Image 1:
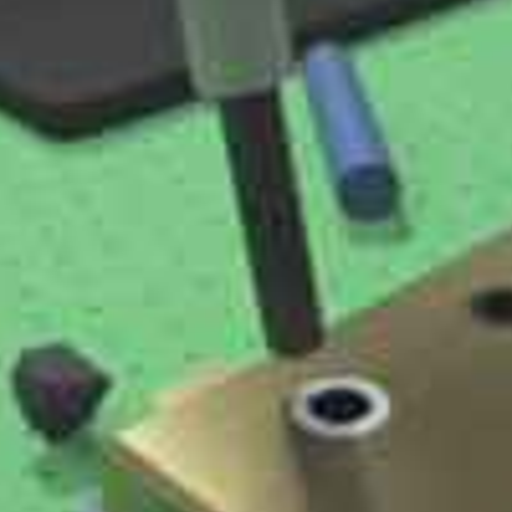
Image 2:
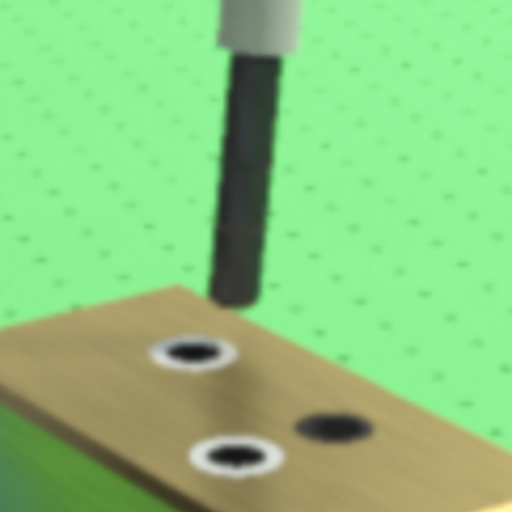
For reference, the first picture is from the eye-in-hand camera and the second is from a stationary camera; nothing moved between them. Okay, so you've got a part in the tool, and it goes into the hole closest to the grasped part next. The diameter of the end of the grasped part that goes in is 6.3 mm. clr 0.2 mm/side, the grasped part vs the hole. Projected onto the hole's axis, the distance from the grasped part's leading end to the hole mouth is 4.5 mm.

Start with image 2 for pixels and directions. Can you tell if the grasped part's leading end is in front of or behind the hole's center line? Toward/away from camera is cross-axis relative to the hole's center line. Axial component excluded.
behind
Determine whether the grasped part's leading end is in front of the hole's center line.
no
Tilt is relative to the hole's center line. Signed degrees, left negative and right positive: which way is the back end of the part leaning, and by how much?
+5°
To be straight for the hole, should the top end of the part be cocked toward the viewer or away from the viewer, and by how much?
Toward the viewer, 9°
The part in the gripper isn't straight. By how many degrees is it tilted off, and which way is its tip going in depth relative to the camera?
9°, tip toward the camera
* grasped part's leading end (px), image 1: (297, 349)
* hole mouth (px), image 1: (340, 406)
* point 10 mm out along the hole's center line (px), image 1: (341, 325)
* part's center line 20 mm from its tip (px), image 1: (263, 174)
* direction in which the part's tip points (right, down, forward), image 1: [0.17, 0.96, 0.22]
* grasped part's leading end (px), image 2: (232, 305)
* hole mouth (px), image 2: (193, 353)
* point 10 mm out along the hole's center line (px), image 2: (194, 272)
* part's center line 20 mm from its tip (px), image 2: (248, 135)
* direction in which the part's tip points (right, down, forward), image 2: [-0.09, 0.97, 0.25]
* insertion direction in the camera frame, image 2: [-0.01, 0.92, 0.39]
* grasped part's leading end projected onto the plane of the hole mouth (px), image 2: (232, 341)
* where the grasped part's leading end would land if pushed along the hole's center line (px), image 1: (298, 384)
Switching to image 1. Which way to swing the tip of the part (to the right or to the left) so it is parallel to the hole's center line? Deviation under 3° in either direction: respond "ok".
left
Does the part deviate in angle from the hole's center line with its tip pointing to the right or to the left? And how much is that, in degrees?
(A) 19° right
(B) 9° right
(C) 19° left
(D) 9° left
B
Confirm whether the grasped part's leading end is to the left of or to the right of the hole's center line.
left
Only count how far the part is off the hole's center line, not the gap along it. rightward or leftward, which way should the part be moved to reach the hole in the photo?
rightward
